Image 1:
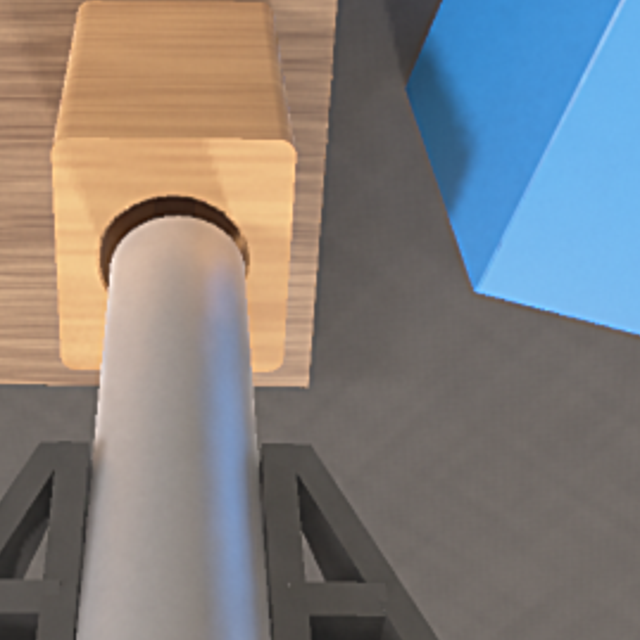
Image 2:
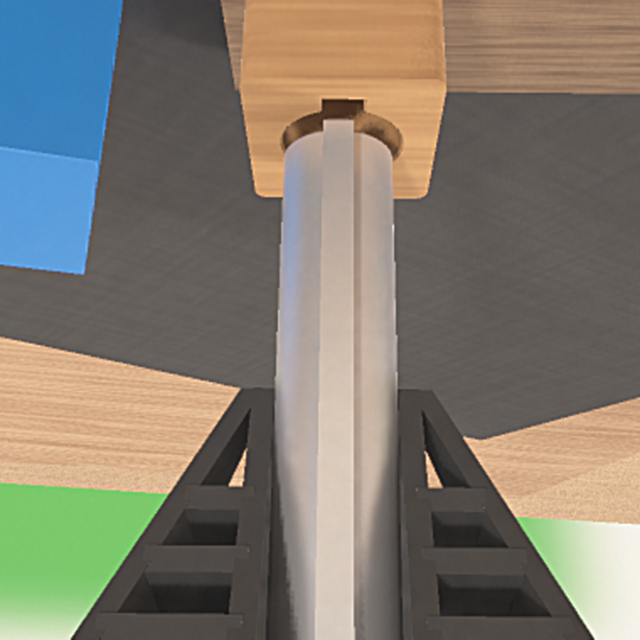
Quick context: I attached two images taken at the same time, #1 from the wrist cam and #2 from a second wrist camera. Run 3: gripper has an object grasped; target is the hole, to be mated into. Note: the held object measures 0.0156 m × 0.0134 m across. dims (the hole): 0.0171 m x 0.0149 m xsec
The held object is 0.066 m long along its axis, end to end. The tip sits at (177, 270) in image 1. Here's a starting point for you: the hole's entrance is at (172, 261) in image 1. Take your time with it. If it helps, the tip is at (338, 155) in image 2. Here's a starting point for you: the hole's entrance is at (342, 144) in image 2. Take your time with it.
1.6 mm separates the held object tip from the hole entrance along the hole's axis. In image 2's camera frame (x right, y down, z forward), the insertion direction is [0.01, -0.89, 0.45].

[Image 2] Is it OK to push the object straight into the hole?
Yes. It's lined up and straight, so guide it straight in.
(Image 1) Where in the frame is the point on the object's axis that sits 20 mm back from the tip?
(176, 394)
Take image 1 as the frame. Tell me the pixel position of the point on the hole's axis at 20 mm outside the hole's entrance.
(171, 383)
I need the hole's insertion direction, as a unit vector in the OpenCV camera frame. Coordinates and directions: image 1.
[0.01, -0.51, 0.86]
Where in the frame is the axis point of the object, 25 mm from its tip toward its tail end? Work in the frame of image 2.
(336, 345)
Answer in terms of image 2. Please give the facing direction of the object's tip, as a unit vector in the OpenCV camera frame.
[0.01, -0.89, 0.45]
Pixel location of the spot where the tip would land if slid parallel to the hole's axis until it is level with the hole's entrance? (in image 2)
(338, 144)
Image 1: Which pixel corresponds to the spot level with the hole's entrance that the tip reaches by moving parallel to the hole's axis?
(177, 261)
